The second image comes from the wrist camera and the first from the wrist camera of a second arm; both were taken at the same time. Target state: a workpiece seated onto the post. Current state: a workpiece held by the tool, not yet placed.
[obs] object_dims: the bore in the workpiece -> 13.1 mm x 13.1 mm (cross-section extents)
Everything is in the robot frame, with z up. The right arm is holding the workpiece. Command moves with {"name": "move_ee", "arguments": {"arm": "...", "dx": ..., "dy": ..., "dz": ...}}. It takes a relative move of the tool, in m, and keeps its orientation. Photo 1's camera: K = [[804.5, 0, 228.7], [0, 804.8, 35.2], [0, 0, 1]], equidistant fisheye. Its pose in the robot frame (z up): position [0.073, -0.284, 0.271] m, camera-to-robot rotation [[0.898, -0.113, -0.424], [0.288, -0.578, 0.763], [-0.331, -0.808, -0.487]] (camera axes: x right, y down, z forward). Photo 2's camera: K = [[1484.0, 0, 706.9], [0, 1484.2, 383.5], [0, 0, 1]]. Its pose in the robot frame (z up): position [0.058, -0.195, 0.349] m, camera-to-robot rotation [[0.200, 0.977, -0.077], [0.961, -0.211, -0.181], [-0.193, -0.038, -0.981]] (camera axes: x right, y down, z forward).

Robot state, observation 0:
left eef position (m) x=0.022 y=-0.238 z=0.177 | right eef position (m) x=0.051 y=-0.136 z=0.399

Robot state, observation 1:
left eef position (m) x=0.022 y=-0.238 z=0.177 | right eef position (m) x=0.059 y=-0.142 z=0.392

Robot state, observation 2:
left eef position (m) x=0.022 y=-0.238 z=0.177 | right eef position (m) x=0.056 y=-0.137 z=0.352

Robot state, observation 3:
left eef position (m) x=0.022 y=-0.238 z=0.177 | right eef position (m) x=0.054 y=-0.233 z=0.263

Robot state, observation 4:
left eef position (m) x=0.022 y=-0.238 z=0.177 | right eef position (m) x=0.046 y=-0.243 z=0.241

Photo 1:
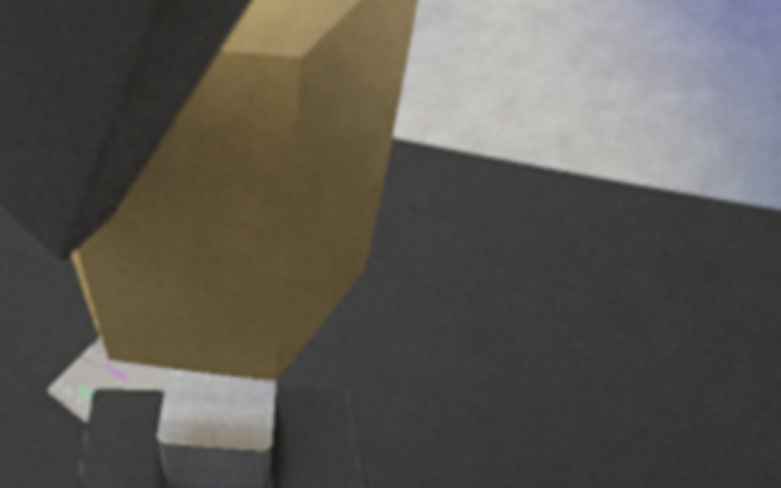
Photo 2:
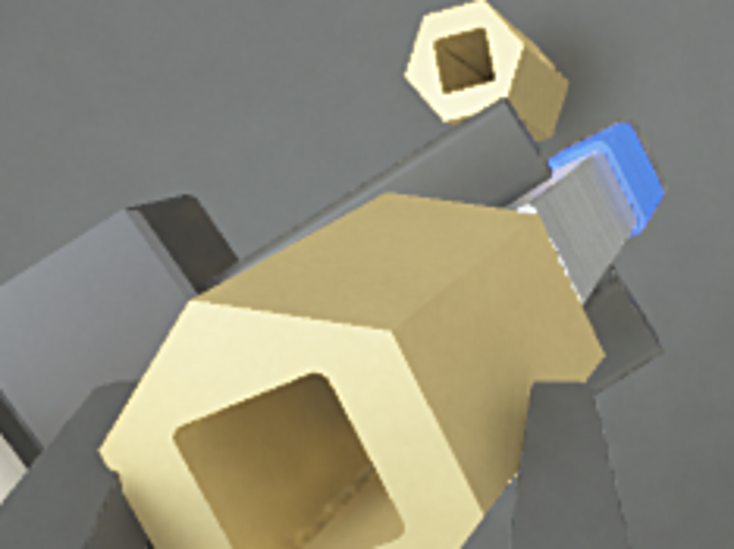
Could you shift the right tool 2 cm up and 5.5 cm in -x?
{"name": "move_ee", "arguments": {"arm": "right", "dx": -0.055, "dy": 0.000, "dz": 0.020}}
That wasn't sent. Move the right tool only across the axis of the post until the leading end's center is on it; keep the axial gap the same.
{"name": "move_ee", "arguments": {"arm": "right", "dx": 0.000, "dy": 0.000, "dz": 0.000}}
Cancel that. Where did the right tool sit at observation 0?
x=0.051 y=-0.136 z=0.399
